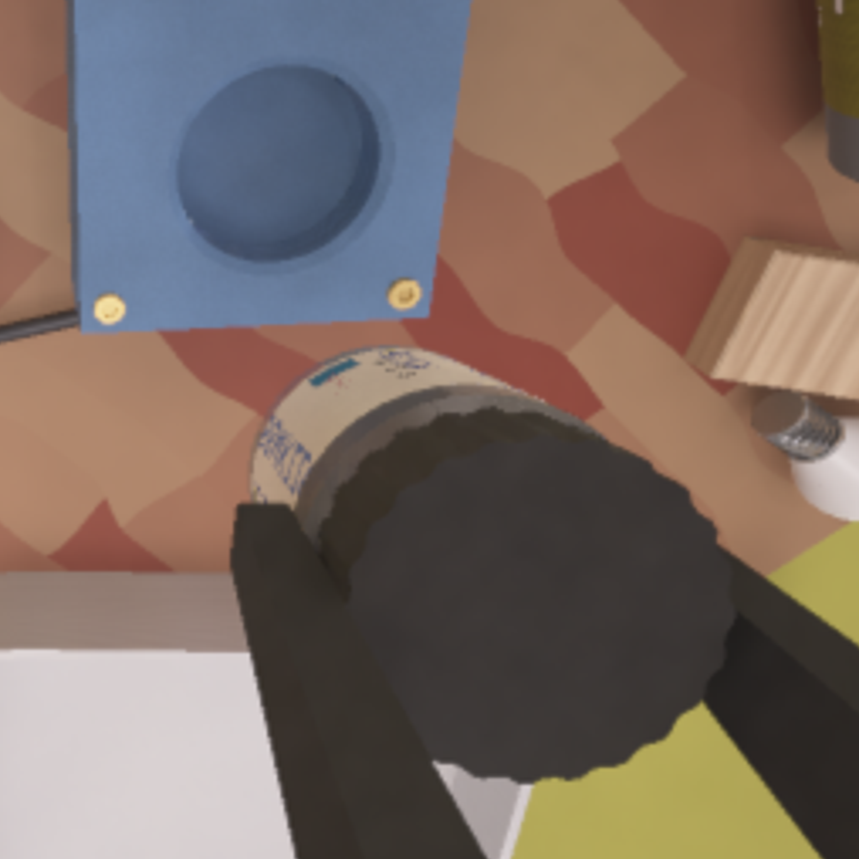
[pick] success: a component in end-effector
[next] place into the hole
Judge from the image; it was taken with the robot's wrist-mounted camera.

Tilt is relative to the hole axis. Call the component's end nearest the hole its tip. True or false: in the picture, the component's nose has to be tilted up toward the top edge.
True
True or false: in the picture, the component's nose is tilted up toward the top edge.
False
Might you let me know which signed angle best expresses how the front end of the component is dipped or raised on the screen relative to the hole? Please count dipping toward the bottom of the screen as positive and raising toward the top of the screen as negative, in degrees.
+15°
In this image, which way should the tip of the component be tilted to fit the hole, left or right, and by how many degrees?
Left, 4 degrees
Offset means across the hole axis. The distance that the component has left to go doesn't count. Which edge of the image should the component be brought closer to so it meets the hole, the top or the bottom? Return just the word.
top
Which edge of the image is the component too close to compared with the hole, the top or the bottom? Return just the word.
bottom
